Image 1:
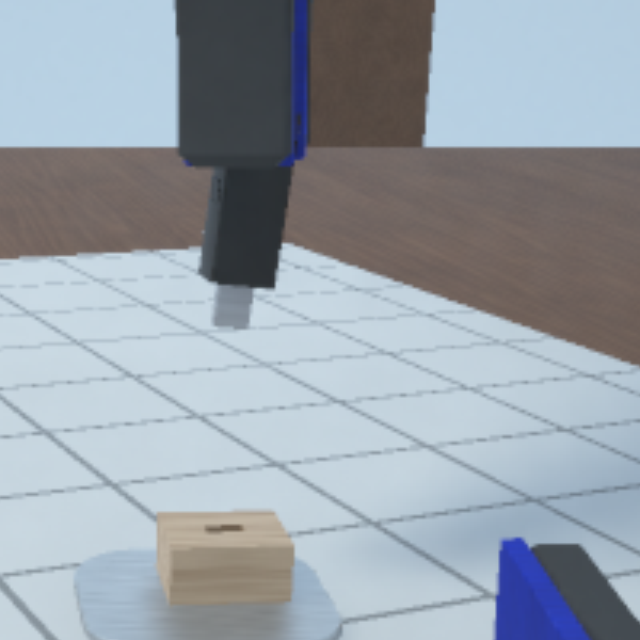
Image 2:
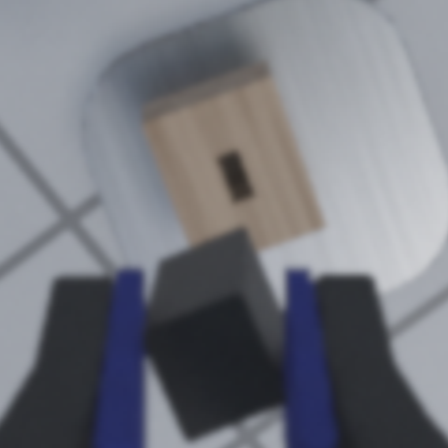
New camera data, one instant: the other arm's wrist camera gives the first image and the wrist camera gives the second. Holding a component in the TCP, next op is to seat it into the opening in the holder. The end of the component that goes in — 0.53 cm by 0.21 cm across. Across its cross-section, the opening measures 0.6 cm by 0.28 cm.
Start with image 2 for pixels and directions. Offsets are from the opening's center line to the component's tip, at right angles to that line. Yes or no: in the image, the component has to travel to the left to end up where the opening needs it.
No
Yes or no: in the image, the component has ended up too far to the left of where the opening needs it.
Yes
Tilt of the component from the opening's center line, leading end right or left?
Right
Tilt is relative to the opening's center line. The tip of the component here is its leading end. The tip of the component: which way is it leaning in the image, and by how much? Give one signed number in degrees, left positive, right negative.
-3°
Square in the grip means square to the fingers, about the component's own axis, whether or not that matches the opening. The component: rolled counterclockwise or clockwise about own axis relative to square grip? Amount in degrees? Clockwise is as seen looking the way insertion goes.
Counterclockwise, 23 degrees
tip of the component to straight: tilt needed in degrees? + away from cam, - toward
-6°
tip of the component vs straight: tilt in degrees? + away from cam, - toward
+6°
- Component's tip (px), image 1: (229, 327)
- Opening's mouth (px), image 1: (224, 528)
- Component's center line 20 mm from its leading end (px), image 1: (248, 193)
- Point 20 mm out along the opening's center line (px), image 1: (229, 403)
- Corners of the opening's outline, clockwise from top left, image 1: (203, 525), (241, 525), (245, 531), (206, 532)
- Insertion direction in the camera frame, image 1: [-0.03, 0.95, 0.31]
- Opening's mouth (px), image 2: (235, 176)
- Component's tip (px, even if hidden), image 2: (223, 273)
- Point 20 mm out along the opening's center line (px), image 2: (246, 228)
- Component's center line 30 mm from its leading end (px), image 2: (214, 360)
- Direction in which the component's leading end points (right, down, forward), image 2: [0.02, -0.17, 0.99]
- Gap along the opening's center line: 31 mm
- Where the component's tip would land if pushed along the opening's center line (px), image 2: (210, 185)
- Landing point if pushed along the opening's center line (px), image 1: (221, 521)
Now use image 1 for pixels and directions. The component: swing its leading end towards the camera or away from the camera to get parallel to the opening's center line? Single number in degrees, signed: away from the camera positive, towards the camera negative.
3
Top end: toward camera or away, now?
away
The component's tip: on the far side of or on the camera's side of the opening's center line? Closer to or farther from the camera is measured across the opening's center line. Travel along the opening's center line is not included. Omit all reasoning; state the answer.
Far side
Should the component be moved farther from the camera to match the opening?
No
